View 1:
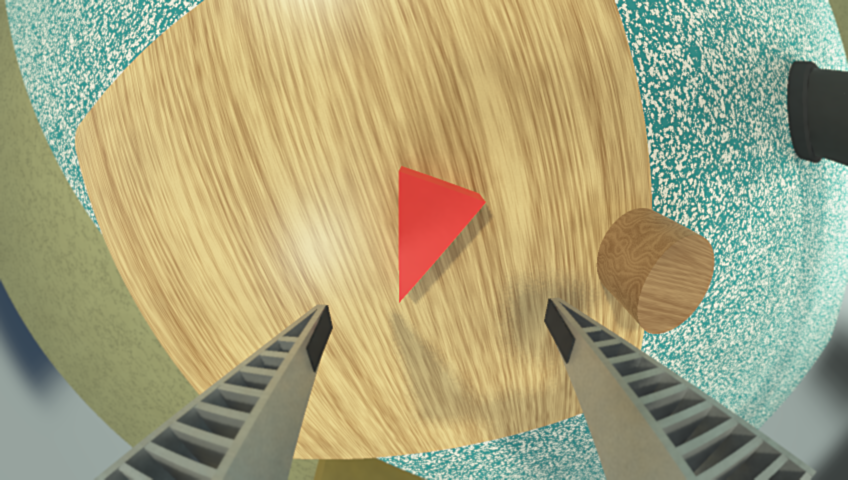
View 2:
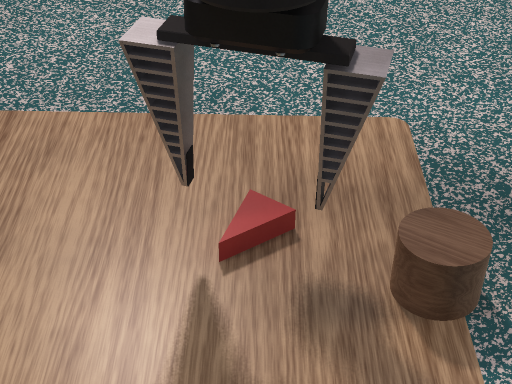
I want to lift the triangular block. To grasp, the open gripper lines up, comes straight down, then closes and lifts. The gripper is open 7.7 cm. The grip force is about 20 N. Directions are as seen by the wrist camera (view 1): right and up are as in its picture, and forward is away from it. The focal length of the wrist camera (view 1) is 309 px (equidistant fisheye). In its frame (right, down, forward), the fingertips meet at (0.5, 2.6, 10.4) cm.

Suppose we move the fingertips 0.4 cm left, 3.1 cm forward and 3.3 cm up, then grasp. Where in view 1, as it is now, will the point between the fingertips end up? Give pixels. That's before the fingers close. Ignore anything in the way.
(426, 225)

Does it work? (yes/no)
yes
